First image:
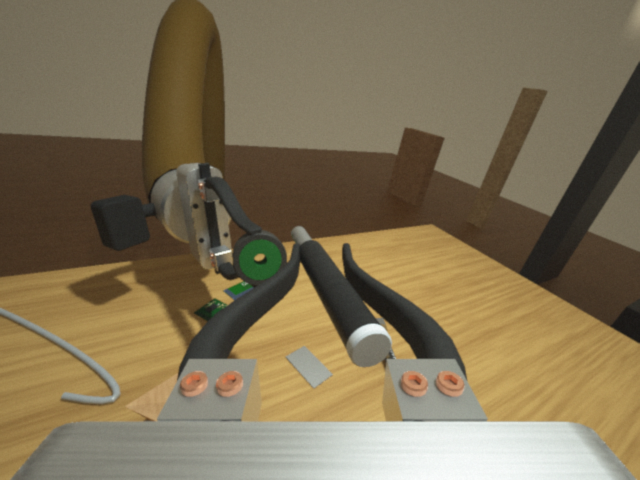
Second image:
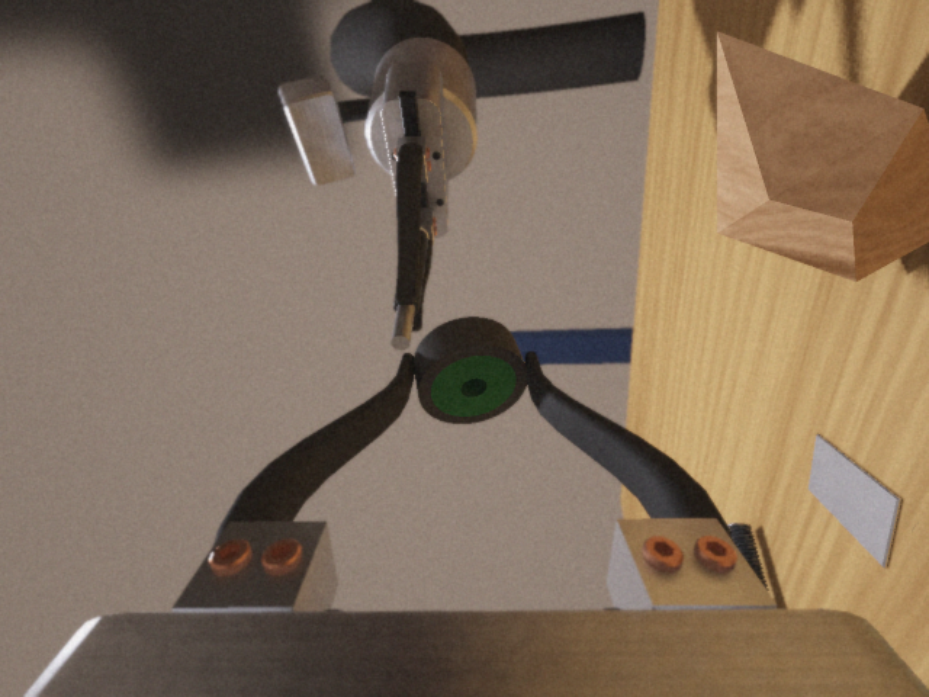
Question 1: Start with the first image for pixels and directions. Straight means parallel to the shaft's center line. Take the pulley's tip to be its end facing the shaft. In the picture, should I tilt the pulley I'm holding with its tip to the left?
Yes

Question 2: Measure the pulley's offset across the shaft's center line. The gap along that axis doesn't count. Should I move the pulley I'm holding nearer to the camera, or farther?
I should move it nearer.

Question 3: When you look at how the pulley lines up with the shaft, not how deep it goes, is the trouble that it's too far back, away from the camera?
Yes

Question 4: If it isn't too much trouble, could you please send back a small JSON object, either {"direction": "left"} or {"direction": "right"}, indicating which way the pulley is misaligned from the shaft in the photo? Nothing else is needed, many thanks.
{"direction": "left"}

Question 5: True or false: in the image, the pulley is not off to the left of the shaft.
False

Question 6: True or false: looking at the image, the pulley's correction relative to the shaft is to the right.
True

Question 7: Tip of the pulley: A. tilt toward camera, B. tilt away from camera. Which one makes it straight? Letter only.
B
